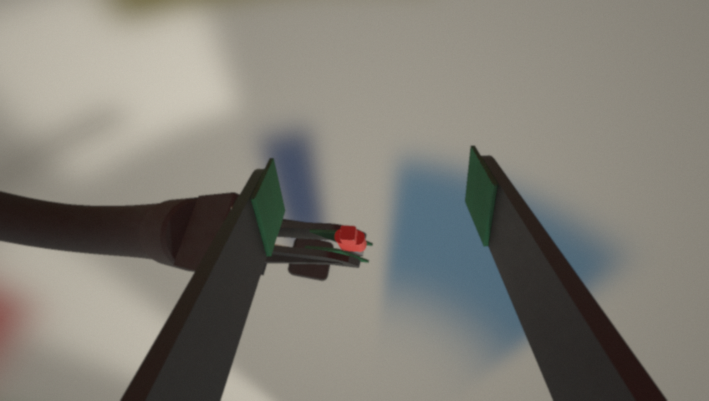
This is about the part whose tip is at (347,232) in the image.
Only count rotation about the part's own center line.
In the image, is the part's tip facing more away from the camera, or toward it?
Toward

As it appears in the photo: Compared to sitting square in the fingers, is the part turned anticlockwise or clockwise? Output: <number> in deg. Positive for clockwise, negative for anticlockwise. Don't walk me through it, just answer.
-8
